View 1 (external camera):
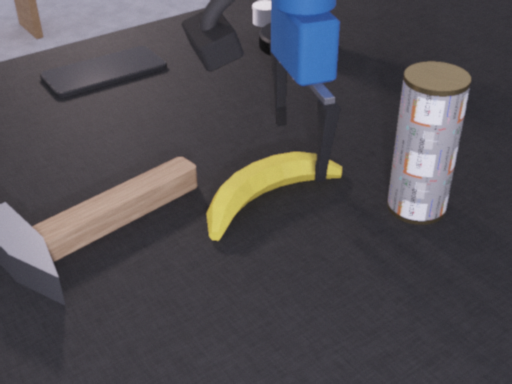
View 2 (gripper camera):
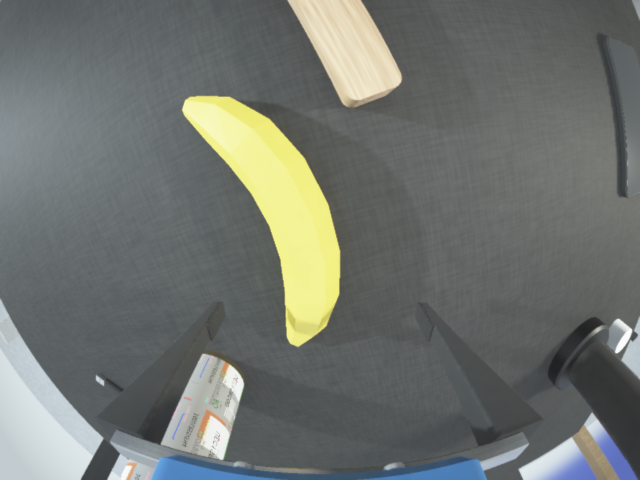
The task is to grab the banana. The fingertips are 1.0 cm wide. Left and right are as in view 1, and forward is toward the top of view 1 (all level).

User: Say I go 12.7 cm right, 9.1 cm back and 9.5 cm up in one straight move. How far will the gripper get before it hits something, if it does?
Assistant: About 15.9 cm
